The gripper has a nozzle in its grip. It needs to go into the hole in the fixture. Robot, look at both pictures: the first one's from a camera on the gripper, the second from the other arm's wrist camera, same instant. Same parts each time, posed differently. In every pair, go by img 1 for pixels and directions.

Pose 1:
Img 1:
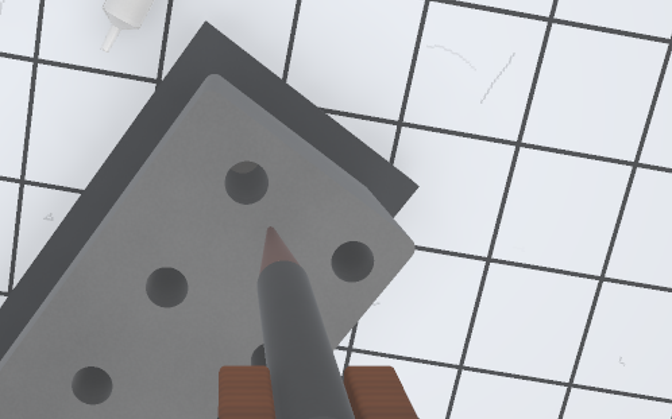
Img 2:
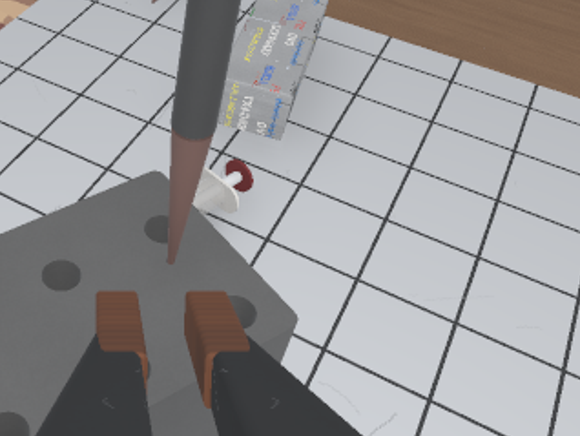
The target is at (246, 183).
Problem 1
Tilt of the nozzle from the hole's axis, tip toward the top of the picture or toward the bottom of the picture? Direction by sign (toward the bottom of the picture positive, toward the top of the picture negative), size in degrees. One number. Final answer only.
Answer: 0.0
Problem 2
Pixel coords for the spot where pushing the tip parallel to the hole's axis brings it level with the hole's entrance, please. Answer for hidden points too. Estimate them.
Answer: (270, 229)
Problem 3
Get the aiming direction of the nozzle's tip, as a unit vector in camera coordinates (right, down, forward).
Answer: [0.00, -0.27, 0.96]
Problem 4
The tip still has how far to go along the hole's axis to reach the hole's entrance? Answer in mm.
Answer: 1.2 mm

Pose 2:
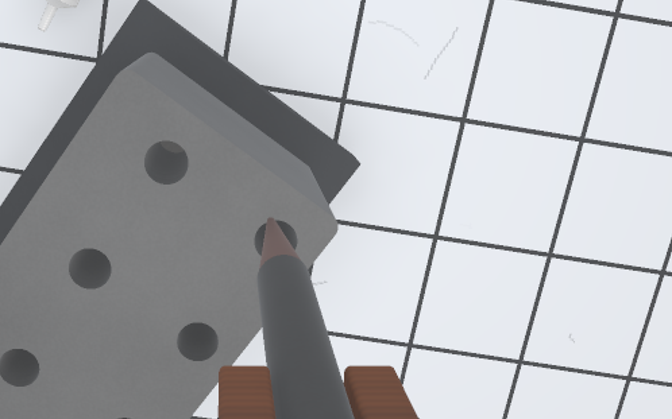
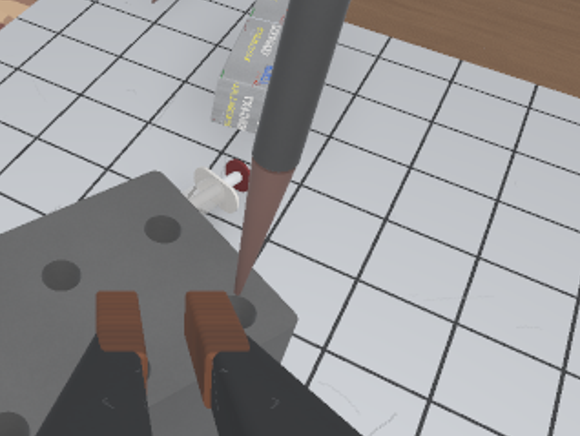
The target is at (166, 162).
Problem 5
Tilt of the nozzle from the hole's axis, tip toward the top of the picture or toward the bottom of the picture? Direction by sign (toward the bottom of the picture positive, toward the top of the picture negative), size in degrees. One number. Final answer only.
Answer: 0.0
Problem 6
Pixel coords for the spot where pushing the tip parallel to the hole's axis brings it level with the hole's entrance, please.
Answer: (270, 219)
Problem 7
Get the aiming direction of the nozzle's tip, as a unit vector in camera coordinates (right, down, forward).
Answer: [0.00, -0.30, 0.96]
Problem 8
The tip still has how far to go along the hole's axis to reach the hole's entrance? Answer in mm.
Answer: 1.2 mm

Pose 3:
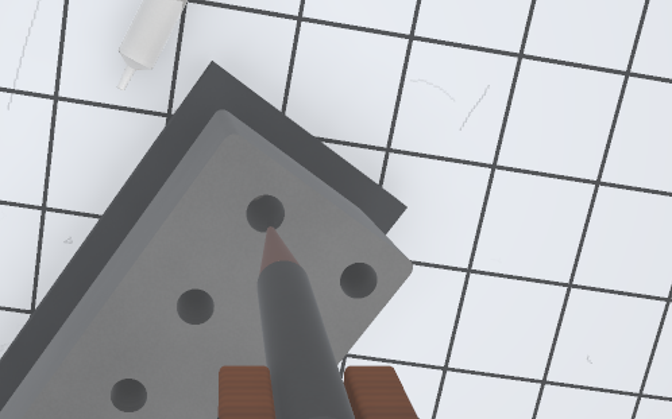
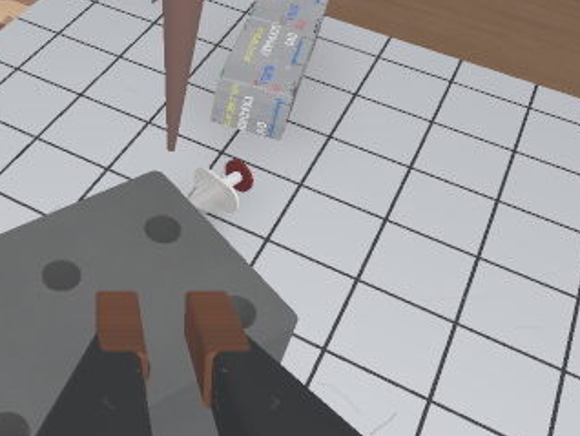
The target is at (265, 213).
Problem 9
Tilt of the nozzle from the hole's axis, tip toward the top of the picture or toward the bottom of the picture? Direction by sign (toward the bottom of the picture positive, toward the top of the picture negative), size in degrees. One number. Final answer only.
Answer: -0.1
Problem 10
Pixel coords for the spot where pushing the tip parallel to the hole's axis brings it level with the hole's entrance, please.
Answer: (260, 207)
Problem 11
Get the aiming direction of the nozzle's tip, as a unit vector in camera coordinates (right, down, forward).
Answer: [0.00, -0.27, 0.96]
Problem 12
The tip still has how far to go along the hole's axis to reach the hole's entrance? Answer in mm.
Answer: 28.4 mm
